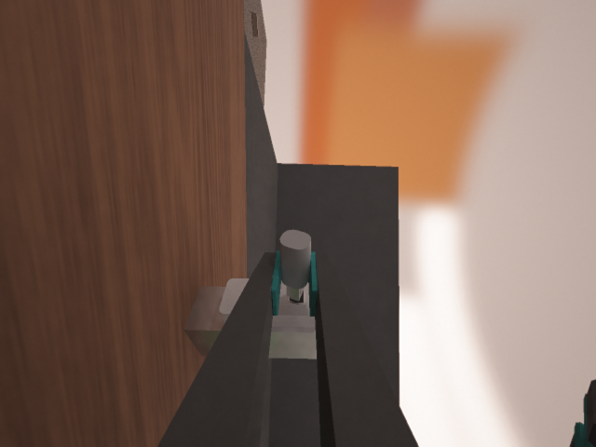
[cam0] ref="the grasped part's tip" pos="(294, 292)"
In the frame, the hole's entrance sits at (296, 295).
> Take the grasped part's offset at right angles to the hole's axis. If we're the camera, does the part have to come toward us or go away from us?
away from us
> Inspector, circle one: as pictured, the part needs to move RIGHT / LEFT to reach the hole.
Right
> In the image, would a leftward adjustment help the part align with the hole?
No
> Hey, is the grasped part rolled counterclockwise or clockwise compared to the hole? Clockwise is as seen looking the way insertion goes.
Clockwise
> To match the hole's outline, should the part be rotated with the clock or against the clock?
against
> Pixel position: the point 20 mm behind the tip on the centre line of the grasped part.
(295, 268)
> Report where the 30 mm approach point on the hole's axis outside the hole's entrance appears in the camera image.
(297, 259)
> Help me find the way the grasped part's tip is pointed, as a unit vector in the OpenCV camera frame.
[-0.02, 0.77, 0.63]
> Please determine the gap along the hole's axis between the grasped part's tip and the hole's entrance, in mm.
5.5
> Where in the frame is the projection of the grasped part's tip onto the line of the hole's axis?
(296, 289)
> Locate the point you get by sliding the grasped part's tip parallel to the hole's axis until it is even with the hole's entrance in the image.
(294, 298)
